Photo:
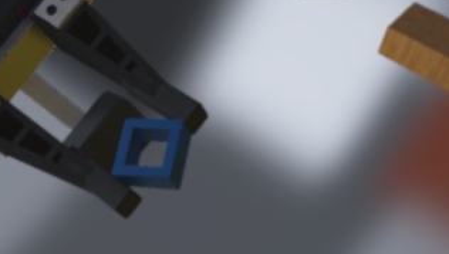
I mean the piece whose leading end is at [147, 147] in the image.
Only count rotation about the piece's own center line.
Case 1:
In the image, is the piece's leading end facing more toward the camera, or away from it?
Toward
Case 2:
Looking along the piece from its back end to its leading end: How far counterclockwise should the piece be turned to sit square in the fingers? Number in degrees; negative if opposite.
29
